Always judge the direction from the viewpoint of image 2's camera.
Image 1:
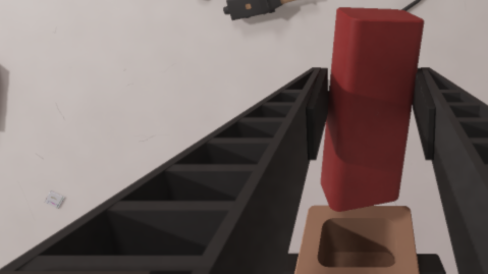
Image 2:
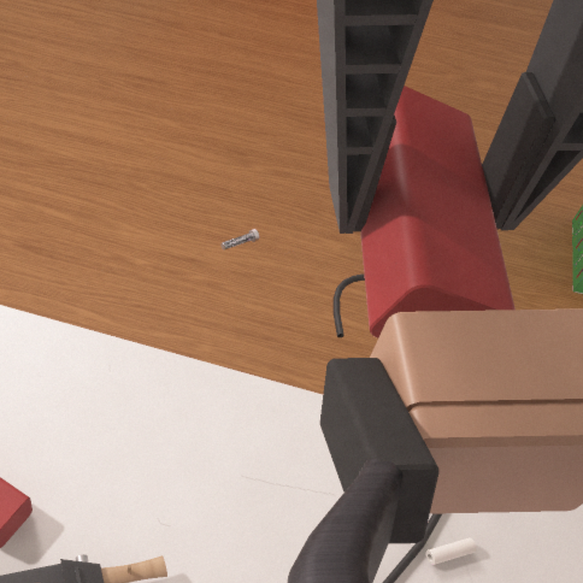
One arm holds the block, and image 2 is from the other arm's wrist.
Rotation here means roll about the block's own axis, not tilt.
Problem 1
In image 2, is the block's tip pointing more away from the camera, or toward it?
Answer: toward
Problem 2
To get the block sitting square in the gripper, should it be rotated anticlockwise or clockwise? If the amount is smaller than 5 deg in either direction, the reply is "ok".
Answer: anticlockwise
